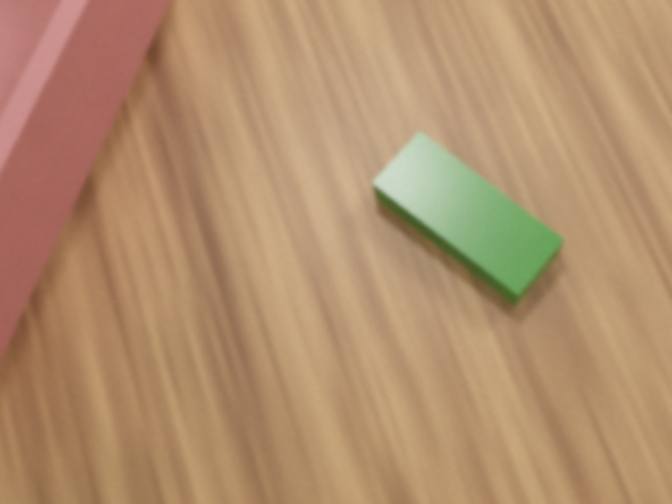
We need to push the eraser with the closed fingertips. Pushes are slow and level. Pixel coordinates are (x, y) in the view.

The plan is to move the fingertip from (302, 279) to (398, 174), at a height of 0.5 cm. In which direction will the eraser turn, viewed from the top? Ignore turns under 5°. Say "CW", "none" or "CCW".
CW
